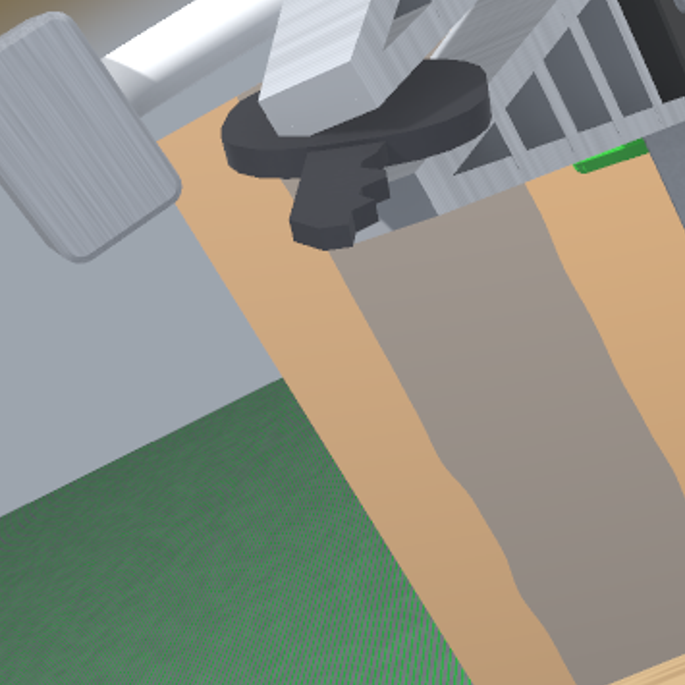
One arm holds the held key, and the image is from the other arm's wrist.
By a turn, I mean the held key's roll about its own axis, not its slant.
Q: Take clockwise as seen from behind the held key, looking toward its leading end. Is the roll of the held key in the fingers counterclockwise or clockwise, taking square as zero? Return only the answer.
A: Counterclockwise
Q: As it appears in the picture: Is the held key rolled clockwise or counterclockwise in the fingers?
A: Clockwise
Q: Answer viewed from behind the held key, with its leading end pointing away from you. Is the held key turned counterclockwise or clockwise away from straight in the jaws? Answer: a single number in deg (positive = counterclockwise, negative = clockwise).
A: 20
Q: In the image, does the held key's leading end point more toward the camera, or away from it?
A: Toward
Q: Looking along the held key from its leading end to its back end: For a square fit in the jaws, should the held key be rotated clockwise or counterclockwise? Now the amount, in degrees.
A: Counterclockwise, 20°
